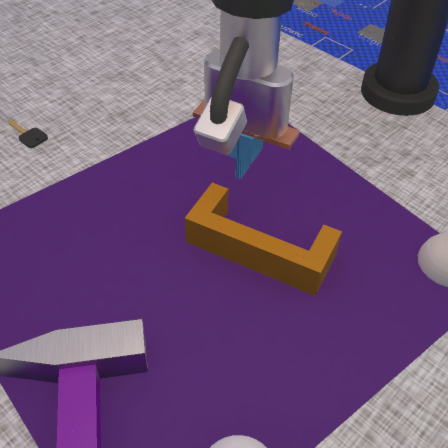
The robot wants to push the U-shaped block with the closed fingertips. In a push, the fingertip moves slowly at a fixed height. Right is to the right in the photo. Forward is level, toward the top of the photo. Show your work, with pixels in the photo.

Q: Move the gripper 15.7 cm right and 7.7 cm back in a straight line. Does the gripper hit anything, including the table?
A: Path of the gripper's tip: [242, 171] to [416, 231]
Height above the table: 2.3 cm to 2.3 cm
Nothing is in the way.
Answer: No
